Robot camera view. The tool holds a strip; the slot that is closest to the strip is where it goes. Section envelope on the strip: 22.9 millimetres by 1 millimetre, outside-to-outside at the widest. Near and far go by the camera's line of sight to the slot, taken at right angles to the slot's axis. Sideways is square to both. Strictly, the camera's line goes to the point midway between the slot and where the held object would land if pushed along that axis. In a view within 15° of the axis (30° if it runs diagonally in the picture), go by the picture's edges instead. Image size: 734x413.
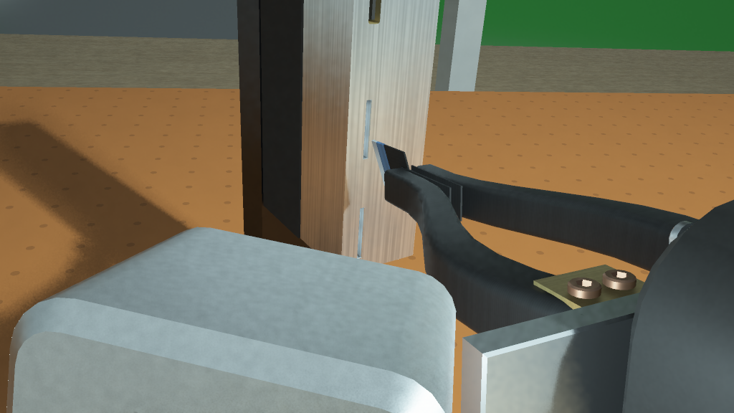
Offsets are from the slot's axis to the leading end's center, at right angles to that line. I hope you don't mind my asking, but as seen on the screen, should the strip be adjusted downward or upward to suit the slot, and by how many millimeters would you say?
Upward, 10 mm
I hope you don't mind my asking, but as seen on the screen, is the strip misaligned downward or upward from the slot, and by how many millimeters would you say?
Downward, 10 mm
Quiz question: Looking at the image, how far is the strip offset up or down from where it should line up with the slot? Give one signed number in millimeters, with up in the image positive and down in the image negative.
-10 mm
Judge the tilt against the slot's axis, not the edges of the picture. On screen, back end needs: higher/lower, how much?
Lower, 3.6°
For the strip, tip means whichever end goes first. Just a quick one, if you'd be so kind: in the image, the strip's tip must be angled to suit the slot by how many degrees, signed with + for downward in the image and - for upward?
-3.6°
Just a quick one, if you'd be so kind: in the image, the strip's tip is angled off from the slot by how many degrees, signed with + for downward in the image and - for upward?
+3.6°
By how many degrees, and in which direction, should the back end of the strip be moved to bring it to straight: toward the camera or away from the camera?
13.1°, away from the camera
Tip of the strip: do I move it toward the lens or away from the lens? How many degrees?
Toward the lens, 13.1°
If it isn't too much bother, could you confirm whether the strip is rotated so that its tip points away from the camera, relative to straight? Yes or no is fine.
Yes
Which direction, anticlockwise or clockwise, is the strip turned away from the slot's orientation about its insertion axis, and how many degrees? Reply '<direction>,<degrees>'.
anticlockwise,15.5
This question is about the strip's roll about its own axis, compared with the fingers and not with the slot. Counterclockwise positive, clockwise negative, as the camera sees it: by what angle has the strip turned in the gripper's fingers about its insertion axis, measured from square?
15.5°
